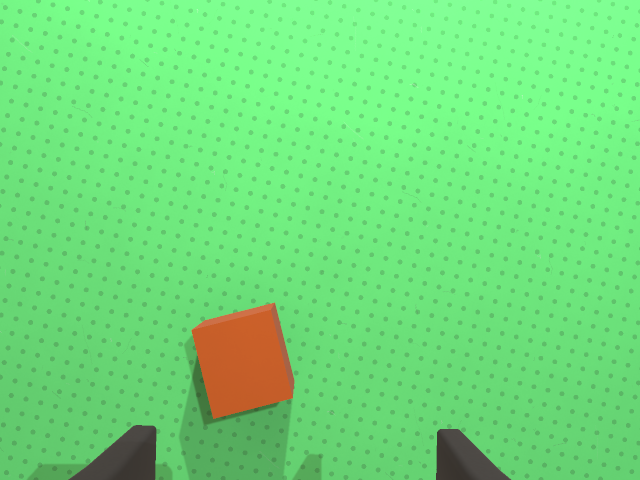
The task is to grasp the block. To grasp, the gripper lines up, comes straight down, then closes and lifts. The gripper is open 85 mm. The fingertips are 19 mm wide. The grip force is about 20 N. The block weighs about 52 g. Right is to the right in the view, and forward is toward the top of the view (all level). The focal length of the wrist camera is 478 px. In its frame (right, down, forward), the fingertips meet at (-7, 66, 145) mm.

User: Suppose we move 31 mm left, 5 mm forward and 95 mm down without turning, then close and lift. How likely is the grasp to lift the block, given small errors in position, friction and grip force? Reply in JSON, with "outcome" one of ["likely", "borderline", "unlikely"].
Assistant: {"outcome": "borderline"}

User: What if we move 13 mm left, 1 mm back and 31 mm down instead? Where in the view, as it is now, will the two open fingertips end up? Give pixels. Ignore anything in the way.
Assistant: (146, 422) and (378, 424)

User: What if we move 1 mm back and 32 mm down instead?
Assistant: (184, 423) and (414, 425)
